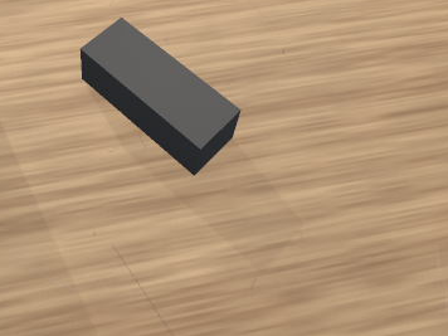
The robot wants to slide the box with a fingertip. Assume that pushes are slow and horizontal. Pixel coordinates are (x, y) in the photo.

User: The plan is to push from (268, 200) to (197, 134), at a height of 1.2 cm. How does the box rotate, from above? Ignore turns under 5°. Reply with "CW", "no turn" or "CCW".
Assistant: no turn
